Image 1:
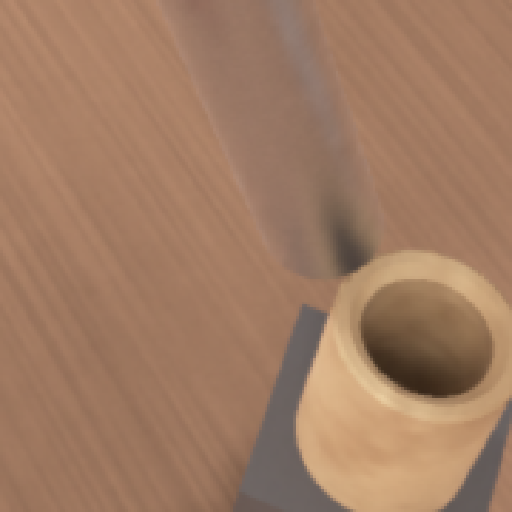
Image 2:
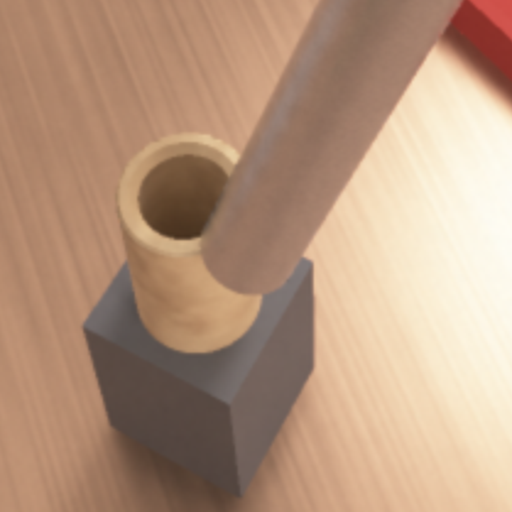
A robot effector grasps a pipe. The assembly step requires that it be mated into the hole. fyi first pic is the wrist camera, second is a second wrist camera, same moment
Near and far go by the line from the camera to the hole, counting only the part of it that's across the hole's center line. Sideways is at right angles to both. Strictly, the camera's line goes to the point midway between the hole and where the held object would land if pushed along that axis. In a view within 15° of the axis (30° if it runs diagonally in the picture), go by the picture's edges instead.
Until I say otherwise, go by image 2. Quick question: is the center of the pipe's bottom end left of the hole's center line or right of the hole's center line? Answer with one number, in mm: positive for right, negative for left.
6.3

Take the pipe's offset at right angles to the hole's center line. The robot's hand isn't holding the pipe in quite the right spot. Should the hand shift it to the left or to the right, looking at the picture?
It should shift it to the left.

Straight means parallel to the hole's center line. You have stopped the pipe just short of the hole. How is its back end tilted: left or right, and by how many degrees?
Right, 16°

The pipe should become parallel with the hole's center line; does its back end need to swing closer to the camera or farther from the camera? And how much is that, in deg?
Farther, 3°

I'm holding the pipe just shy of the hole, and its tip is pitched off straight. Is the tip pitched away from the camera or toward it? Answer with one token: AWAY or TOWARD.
AWAY

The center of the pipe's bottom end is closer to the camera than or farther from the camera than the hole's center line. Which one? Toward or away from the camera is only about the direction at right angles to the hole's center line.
Closer

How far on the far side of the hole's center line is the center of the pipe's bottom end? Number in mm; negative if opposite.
-10.1
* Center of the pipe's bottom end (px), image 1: [321, 223]
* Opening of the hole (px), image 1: [428, 331]
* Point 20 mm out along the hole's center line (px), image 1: [474, 229]
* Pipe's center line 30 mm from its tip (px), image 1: [259, 60]
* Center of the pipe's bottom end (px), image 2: [248, 249]
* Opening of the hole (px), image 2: [185, 191]
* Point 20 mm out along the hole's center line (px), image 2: [171, 97]
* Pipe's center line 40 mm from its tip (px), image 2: [358, 53]
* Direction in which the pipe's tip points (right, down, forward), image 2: [-0.28, 0.61, 0.74]
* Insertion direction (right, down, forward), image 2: [0.01, 0.64, 0.77]
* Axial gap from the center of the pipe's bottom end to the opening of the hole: 3.7 mm
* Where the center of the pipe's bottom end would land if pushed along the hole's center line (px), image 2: [249, 265]
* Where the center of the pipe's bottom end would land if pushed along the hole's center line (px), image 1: [315, 241]
